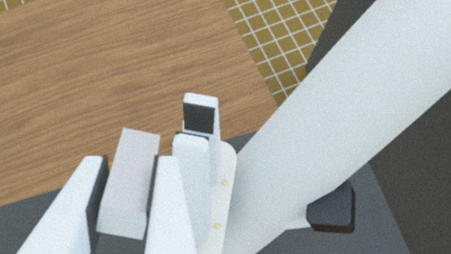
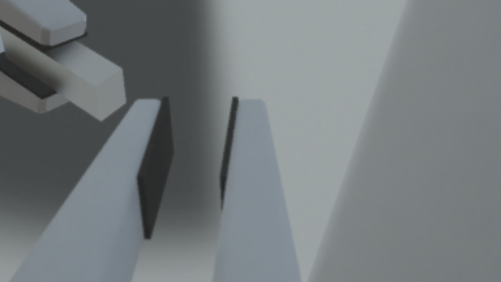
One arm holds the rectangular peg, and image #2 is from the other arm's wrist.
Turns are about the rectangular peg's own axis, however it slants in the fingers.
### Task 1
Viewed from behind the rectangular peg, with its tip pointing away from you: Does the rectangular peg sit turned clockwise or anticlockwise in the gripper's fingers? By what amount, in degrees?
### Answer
13.4° clockwise
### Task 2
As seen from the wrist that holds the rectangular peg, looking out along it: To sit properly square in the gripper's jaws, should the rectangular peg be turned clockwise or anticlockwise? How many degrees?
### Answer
13.4° anticlockwise
